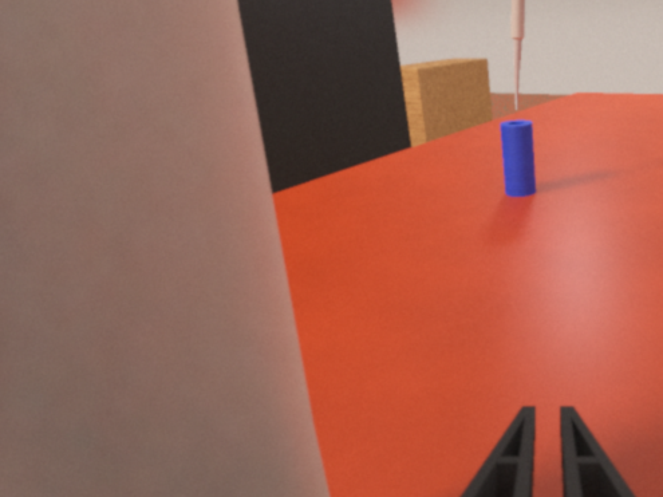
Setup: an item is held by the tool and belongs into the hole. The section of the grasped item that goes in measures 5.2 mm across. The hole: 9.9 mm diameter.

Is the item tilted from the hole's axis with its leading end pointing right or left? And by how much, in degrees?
5° left
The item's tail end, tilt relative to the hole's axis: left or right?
right
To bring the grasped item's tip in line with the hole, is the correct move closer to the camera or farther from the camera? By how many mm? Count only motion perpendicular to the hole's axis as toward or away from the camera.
Can't tell exactly from this view: probably between 5 mm closer and 14 mm farther. I'd look again from closer, or from another side.
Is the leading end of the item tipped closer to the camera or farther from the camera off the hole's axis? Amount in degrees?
3° farther
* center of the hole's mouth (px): [516, 123]
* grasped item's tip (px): [516, 109]
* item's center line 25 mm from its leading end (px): [517, 66]
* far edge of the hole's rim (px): [516, 121]
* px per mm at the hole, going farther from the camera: 0.3
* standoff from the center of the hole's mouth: 9 mm
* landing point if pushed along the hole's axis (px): [517, 123]
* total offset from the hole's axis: 1 mm
